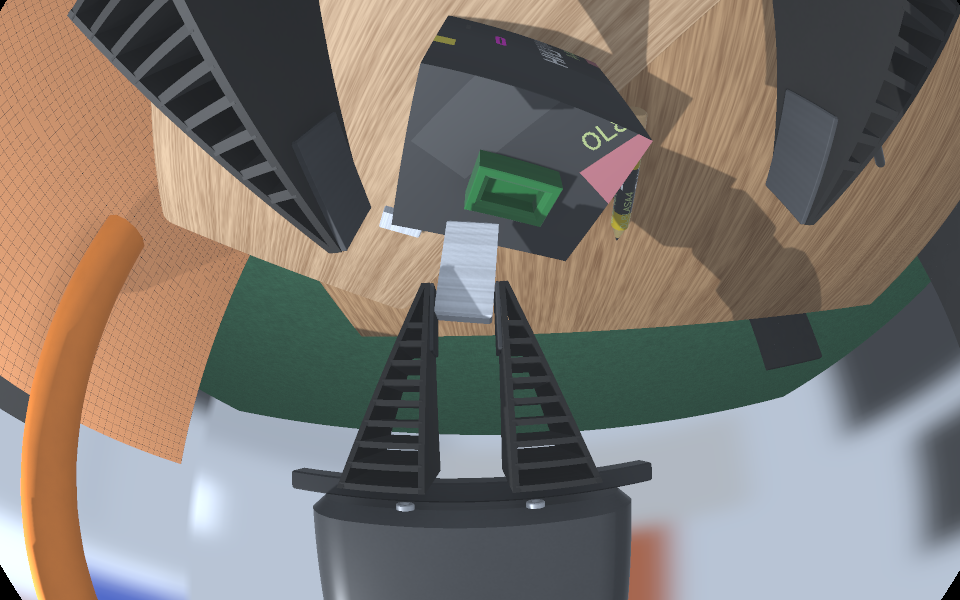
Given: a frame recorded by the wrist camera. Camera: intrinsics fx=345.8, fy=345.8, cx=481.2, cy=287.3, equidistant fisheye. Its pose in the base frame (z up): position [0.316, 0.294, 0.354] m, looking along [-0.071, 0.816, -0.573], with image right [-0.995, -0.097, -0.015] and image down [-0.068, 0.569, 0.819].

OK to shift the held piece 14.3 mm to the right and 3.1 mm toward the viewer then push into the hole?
Not yet. Tilt the held piece's tail end 4.1° to the right and 12.1° toward the viewer, pivoting on its leading end. Twist it 16.5° clockwise, as seen from its tail end. Then make that move, and guide it straight in.

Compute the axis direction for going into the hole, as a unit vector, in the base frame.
[0.00, 0.00, -1.00]

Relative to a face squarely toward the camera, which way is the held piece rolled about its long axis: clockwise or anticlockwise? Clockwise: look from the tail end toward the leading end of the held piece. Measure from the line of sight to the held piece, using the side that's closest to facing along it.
Anticlockwise

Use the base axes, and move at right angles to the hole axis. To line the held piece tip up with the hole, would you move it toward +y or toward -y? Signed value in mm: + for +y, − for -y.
-4.9

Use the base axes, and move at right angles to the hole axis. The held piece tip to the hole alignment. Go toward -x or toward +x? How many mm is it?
-x, 13.7 mm

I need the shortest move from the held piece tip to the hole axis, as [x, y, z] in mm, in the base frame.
[-13.7, -4.9, 0.0]

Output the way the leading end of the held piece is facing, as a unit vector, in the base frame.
[-0.04, -0.22, -0.98]
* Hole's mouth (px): (512, 199)
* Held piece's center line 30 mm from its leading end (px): (464, 306)
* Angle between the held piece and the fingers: 6.7°
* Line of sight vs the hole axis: 40.5°
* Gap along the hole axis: 10.9 mm
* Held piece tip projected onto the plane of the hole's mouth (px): (474, 205)
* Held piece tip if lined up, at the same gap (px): (514, 219)
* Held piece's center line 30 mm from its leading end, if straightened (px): (470, 297)
